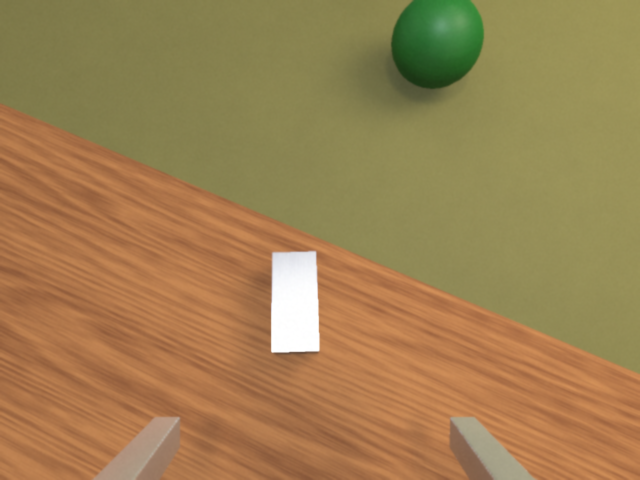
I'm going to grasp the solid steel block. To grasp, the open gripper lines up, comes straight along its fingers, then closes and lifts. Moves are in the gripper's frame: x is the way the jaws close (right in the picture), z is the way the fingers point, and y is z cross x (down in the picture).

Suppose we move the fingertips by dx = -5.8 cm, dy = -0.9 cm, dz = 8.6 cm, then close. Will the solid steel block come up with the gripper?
No

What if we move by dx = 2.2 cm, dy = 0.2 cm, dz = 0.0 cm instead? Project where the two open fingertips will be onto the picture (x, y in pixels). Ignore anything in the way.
(245, 438) and (515, 438)

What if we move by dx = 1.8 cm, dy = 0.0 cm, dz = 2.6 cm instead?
(247, 401) and (474, 401)
